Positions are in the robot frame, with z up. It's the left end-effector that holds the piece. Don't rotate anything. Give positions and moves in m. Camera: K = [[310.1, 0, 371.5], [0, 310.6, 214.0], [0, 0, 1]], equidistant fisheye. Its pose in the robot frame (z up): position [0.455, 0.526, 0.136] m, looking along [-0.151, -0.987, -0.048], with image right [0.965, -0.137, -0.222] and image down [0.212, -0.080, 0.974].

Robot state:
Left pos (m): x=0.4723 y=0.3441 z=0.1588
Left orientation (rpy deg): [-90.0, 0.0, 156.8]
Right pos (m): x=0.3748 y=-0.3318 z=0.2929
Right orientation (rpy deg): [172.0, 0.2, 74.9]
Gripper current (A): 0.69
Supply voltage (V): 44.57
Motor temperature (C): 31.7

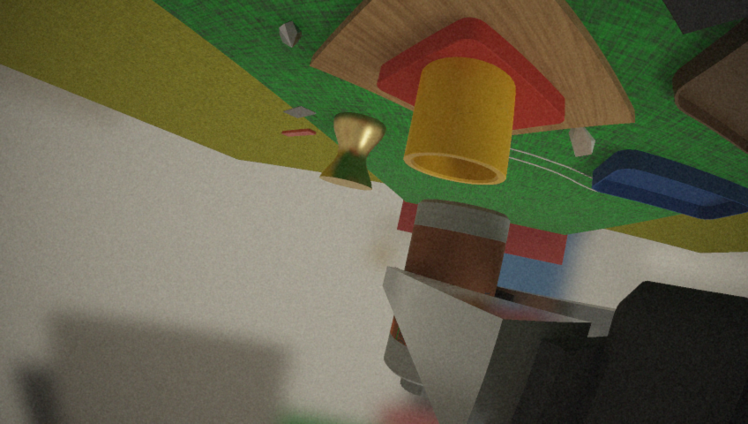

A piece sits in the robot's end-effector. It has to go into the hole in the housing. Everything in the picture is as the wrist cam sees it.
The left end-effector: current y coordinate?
0.3441
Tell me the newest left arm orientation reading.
[-90.0, 0.0, 156.8]
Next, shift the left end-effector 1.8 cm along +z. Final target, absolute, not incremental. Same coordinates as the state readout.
x=0.4723 y=0.3441 z=0.1768
